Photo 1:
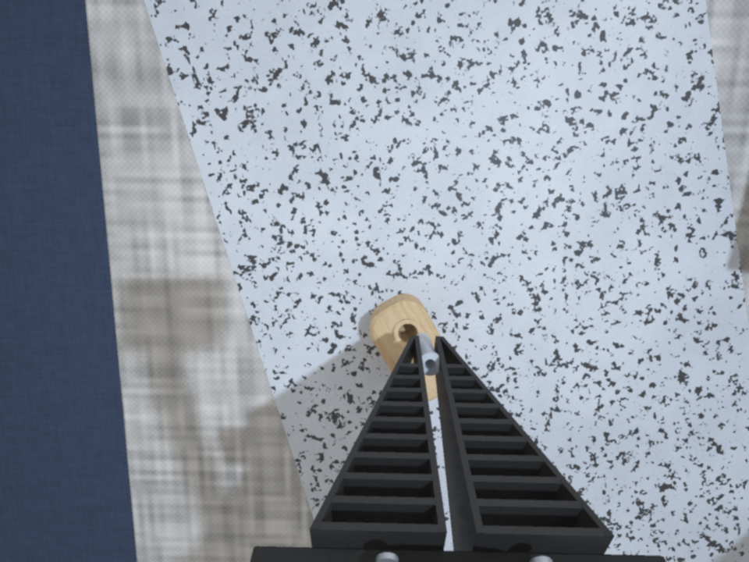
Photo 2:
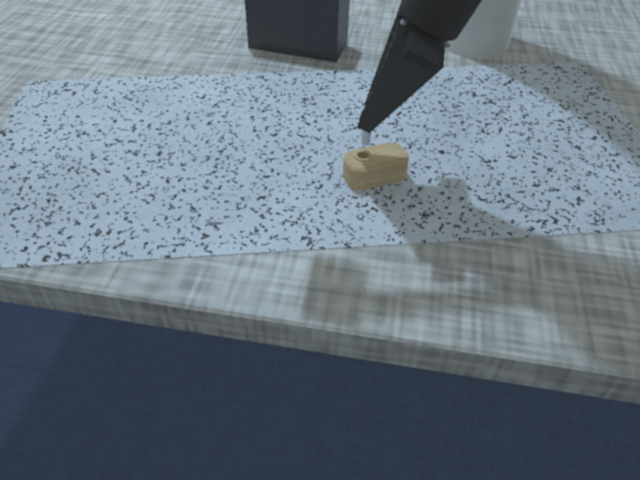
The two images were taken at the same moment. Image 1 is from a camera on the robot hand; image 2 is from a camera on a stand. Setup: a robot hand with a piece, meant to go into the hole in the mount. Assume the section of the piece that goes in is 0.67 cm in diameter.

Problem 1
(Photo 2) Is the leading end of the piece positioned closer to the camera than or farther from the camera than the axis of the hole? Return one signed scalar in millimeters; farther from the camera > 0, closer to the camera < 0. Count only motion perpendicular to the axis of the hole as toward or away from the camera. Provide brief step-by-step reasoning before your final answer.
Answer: Photo 2: tip at (365, 143), hole at (363, 154)
Photo 1: tip at (422, 339), hole at (407, 333)
Let g be the gap along the axis, d the offset away from photo 2's camera, and s the offset to the right in photo 2
s ≈ 1.3 mm
In photo 2 it looks 9.3 mm out along the axis: 0.8 g + 0.6 d = 9.3
In photo 1 it looks 5.8 mm across the axis (right is positive): 0.99 d - 0.16 s = 5.8
Solving: g = 7.1 mm, d = 6.1 mm
Final answer: 6.1
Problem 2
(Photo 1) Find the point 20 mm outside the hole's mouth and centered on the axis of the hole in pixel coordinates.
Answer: (410, 346)
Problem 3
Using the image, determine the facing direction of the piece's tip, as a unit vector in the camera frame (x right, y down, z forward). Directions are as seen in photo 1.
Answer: [0.01, -0.17, 0.99]
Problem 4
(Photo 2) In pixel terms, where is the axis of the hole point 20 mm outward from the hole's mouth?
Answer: (364, 133)
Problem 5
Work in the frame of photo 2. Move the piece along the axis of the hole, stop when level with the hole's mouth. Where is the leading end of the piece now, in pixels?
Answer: (365, 150)
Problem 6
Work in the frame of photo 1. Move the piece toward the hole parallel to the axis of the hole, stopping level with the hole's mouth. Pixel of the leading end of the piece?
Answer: (421, 335)
